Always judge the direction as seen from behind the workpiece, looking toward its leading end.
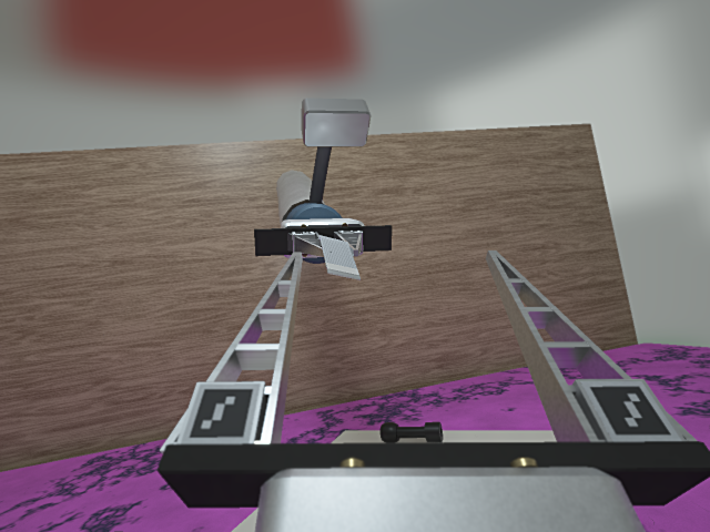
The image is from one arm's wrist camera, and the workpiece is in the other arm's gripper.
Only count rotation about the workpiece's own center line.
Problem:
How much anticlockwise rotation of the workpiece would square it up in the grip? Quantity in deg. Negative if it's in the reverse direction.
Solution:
-18
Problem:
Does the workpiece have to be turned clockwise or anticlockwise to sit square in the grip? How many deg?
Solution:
Clockwise, 18°
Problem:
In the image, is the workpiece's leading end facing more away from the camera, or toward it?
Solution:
Toward
